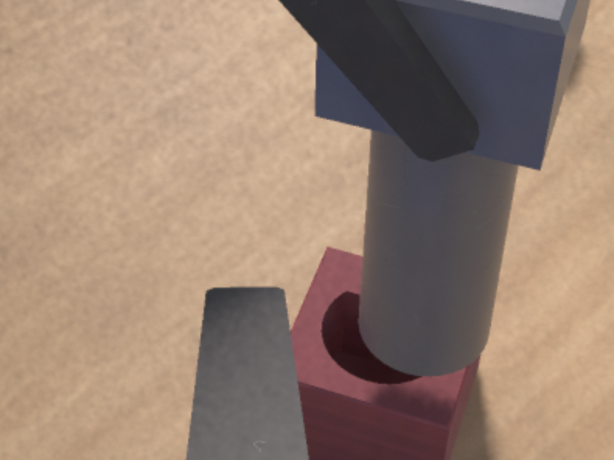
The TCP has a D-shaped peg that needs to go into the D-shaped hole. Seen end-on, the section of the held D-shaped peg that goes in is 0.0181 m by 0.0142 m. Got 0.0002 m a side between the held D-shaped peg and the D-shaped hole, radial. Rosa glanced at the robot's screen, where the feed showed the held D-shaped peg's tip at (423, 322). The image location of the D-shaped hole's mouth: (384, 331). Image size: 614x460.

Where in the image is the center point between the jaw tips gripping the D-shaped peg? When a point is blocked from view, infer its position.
(486, 65)

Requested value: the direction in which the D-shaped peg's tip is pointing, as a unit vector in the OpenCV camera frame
[0.02, 0.70, 0.71]

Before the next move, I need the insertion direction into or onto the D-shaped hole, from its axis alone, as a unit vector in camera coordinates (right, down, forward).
[0.00, 0.70, 0.71]

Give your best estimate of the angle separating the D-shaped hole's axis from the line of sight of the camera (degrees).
38

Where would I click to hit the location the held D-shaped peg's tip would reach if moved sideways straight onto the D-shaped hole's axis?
(388, 296)

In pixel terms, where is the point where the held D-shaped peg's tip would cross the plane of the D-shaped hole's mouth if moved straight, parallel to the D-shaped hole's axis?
(418, 357)

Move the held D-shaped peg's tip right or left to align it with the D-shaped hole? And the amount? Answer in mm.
5.3 mm left

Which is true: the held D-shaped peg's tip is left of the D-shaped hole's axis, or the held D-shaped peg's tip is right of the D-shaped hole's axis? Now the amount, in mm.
5.3 mm right

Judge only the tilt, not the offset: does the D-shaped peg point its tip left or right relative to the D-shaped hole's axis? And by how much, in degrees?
1° right

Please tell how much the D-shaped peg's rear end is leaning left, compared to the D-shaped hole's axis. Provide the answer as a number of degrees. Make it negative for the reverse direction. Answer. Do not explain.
1

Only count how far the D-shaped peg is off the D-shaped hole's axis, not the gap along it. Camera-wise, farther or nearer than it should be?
Nearer

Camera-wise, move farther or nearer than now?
Farther

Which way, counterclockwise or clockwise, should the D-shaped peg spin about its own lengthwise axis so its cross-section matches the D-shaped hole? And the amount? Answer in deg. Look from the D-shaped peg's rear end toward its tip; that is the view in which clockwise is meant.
0°
